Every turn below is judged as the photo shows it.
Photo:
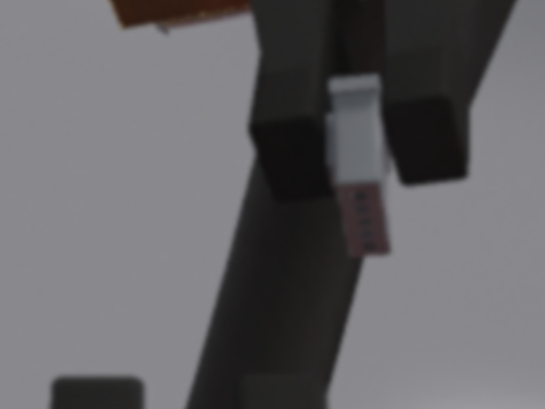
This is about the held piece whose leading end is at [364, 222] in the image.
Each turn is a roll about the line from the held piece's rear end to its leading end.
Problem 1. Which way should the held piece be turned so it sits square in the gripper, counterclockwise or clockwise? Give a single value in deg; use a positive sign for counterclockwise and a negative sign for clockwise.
8

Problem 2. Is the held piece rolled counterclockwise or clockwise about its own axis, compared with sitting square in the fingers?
Clockwise
